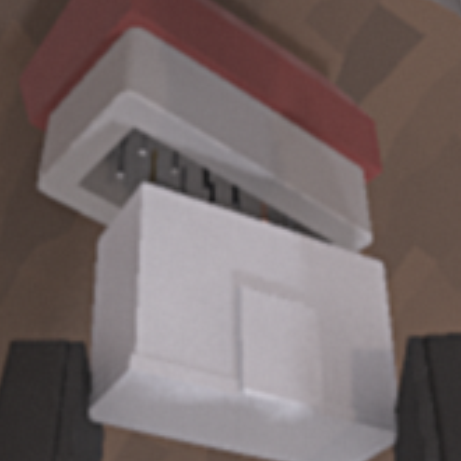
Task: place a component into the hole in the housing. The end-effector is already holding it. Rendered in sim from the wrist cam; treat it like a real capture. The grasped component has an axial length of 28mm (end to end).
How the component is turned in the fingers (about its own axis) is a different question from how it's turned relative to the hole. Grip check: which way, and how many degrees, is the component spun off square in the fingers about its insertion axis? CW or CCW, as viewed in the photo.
CW 31°

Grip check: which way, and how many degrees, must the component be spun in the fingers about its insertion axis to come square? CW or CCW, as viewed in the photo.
CCW 31°

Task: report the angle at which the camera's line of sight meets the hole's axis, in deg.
46°

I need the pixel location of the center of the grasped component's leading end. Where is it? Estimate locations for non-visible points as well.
[243, 249]

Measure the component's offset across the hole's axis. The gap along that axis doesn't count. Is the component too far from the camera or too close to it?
Too close to the camera, by 6.4 mm.

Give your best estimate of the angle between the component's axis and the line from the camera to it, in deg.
55°

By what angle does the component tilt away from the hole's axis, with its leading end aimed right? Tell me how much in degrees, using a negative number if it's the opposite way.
-1

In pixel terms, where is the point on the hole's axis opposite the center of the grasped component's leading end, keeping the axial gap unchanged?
[207, 278]

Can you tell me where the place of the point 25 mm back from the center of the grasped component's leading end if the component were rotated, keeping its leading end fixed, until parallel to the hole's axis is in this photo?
[246, 395]

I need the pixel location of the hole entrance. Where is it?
[208, 214]

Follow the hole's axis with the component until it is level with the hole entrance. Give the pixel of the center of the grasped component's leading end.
[242, 185]

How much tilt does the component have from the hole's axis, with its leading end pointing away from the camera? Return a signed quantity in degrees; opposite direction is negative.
-7

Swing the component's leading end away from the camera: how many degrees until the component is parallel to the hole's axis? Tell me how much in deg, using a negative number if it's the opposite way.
+7

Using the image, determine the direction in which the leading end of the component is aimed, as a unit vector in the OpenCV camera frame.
[-0.03, -0.85, 0.53]

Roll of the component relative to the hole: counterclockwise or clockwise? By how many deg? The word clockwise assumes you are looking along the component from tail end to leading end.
Counterclockwise, 10°

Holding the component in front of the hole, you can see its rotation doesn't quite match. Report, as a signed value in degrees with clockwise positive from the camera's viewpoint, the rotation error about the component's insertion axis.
-10 degrees

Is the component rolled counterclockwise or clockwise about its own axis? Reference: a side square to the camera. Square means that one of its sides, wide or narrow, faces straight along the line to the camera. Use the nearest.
Clockwise

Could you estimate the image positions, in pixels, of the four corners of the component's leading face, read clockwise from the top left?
[143, 180], [382, 261], [327, 306], [98, 237]

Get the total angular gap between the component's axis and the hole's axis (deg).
7°
